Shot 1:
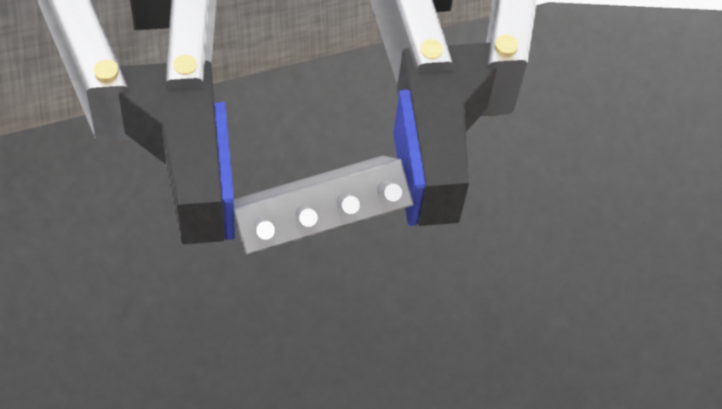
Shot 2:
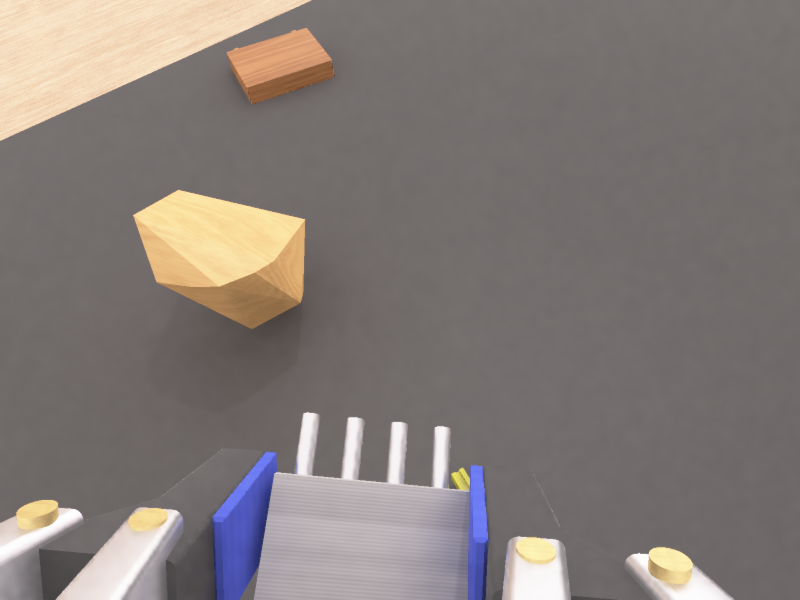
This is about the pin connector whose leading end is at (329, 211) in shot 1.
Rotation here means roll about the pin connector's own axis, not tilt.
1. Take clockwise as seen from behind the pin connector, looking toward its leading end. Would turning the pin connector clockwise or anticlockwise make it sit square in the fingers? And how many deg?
anticlockwise, 12 degrees
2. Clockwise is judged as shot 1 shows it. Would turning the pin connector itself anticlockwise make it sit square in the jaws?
no
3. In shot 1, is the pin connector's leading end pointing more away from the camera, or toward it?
toward
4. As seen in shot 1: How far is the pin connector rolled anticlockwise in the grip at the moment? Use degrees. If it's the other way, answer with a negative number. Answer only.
12
